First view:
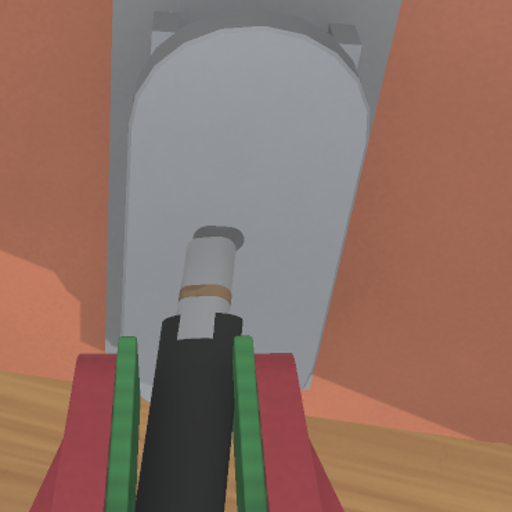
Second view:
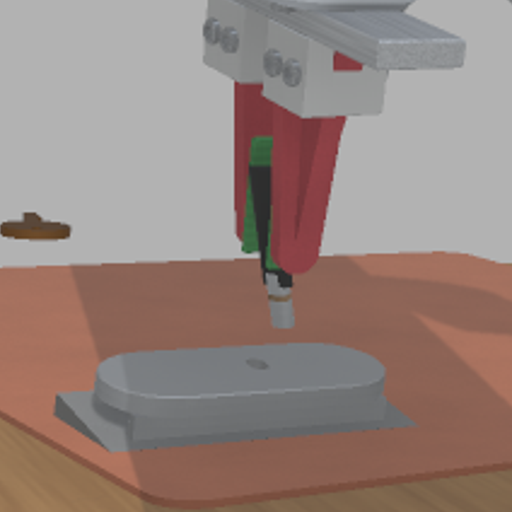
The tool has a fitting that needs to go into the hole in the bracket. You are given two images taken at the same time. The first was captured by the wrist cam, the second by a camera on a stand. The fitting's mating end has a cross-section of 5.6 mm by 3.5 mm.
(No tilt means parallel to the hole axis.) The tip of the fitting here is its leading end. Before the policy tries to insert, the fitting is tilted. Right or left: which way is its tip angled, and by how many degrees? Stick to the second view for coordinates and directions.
Right, 14 degrees
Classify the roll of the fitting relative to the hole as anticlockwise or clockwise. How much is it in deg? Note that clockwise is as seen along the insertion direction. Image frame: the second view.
20° anticlockwise
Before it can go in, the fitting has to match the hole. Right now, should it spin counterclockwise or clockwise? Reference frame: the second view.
clockwise
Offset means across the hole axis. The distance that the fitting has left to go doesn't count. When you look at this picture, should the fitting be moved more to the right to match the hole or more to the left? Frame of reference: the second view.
left
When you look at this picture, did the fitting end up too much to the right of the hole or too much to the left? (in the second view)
right
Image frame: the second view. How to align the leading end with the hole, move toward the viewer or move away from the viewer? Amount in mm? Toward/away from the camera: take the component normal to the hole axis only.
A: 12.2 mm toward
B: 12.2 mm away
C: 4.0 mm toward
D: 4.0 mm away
C
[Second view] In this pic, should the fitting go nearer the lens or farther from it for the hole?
Nearer
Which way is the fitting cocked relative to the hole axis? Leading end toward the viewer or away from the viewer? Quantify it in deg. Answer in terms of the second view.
1° away
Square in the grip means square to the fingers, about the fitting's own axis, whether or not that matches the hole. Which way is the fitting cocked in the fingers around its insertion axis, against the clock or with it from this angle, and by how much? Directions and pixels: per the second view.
Against the clock, 16°
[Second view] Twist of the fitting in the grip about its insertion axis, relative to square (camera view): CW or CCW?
CCW
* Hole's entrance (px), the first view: x=218, y=239
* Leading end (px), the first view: x=211, y=246
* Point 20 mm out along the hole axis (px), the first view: x=222, y=365
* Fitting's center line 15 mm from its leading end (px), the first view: x=196, y=367
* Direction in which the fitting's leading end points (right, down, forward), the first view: [0.12, -0.73, 0.67]
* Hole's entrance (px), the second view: x=257, y=364
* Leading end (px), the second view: x=283, y=325
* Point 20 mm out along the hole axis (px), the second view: x=268, y=278
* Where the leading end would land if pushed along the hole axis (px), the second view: x=279, y=360
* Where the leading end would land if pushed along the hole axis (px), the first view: x=210, y=201
